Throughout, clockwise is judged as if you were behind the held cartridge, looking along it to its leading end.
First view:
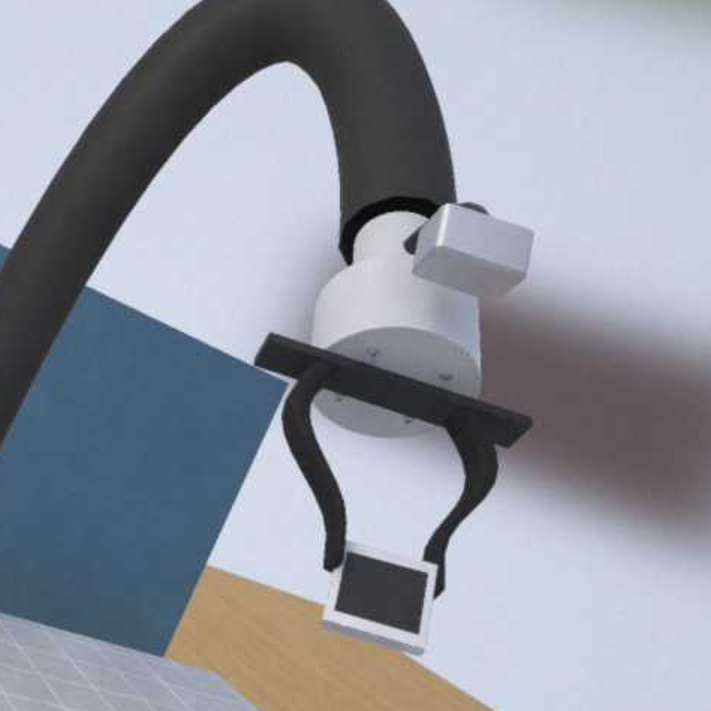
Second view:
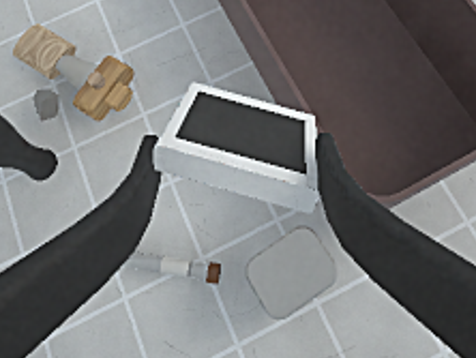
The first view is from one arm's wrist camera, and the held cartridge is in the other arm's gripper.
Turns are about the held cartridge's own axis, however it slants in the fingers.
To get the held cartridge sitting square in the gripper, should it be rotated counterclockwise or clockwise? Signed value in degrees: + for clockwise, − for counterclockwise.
-15
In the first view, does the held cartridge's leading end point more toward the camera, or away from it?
toward
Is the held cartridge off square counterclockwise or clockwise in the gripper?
clockwise
